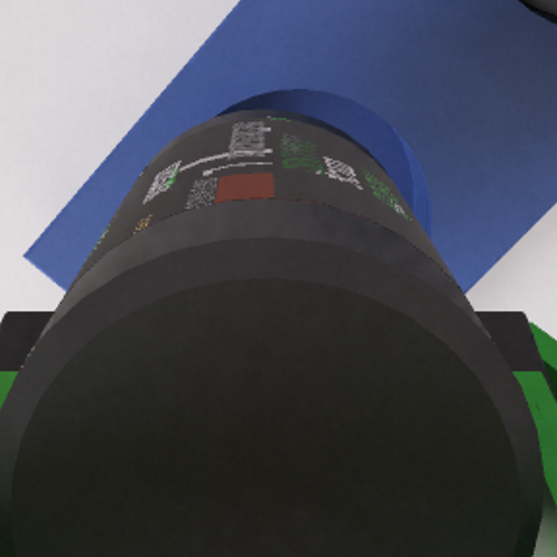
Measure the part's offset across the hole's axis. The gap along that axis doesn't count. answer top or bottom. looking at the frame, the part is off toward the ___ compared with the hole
top

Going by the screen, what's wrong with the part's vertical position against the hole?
It's high

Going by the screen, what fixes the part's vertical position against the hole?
Bring it lower

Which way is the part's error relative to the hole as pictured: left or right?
Left

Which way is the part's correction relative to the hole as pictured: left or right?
Right

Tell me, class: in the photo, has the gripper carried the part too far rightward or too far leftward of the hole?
It has carried it too far leftward.
